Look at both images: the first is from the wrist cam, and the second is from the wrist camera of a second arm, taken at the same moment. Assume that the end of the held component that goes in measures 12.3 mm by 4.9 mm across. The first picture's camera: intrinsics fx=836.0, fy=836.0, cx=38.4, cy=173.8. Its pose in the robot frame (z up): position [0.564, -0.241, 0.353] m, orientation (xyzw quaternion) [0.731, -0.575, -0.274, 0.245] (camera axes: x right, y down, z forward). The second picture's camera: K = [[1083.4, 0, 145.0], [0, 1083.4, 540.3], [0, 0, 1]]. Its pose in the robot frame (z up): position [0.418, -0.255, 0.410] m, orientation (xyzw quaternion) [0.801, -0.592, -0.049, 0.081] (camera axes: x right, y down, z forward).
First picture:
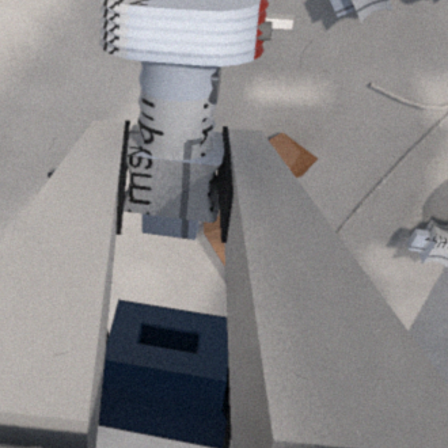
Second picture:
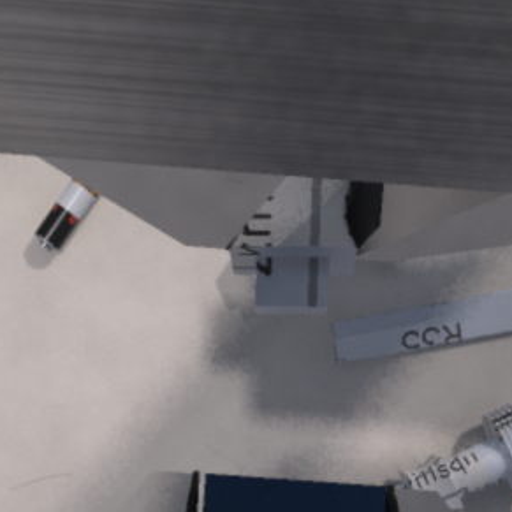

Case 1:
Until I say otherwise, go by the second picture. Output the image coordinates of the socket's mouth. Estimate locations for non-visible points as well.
[292, 481]

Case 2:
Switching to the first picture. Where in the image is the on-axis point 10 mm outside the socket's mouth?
[172, 307]

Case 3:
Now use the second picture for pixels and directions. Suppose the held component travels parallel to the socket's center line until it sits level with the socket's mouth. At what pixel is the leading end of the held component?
[277, 481]

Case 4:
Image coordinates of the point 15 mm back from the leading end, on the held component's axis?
[294, 224]

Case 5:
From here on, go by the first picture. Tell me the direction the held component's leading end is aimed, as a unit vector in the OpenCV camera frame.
[0.03, 0.88, 0.48]

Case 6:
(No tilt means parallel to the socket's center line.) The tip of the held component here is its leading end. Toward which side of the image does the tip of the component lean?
Right

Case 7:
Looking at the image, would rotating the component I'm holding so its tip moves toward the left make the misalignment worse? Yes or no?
No

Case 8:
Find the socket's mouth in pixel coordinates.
[169, 337]

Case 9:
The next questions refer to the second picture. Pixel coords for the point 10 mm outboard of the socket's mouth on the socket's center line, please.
[297, 422]

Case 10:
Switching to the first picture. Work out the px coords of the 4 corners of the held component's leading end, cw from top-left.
[146, 222], [197, 229], [194, 240], [142, 233]

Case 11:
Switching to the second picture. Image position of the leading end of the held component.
[290, 310]

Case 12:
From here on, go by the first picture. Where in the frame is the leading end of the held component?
[170, 231]

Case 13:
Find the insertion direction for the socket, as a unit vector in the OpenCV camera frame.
[0.01, 0.83, 0.56]

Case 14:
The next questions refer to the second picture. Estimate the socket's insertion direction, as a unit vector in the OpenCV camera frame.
[-0.07, 1.00, 0.03]

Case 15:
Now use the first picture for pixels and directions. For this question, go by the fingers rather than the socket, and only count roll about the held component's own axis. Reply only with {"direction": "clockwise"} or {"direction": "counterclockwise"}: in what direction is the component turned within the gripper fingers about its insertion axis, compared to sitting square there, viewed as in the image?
{"direction": "clockwise"}

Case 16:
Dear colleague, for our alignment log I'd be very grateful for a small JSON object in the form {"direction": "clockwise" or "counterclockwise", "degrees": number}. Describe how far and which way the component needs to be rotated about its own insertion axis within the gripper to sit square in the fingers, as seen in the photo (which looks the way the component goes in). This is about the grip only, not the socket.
{"direction": "counterclockwise", "degrees": 8.8}

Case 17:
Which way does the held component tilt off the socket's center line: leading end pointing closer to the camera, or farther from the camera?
Closer

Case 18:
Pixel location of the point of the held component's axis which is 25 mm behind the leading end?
[175, 132]

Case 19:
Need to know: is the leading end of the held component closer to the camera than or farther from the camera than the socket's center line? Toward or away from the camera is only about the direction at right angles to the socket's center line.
Farther

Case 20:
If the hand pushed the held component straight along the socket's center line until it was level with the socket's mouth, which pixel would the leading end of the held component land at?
[160, 325]

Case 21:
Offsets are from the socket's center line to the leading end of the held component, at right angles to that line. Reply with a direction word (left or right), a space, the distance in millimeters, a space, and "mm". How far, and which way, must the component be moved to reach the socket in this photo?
right 2.3 mm
